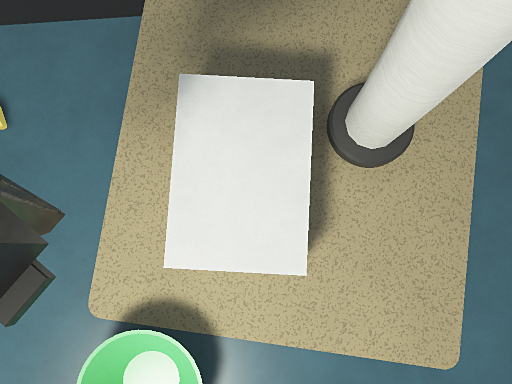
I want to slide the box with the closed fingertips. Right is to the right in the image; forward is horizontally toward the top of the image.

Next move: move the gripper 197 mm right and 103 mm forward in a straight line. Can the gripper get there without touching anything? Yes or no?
Yes
